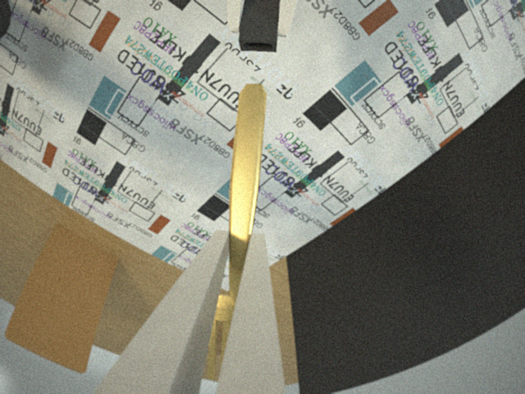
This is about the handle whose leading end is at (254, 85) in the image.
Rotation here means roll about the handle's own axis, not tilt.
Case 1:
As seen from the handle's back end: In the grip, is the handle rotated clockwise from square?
no

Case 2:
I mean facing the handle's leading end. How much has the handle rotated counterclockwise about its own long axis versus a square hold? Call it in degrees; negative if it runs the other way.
-7
